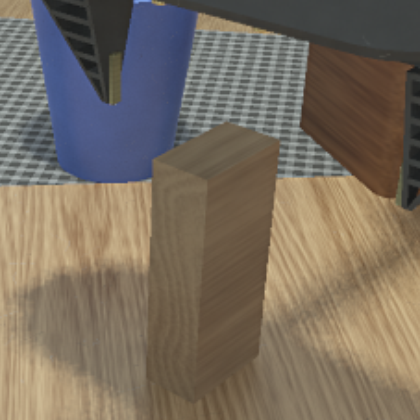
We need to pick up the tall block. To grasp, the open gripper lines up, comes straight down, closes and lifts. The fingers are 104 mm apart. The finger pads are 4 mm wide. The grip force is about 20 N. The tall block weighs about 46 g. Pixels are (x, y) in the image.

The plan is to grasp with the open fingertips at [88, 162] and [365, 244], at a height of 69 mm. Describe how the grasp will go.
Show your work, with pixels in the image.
Way in: clear.
The fingers overlap it by 20 mm from their tips.
Width at the pads: 22 mm
Once gripped, the pads press on it about 10° from head-on.
Weight: about 46 g
Center of mass: [209, 265], 2 mm horizontally from the middle of where it's gripped
The pads can hold that.
Answer: It's held firmly, and lifts cleanly.
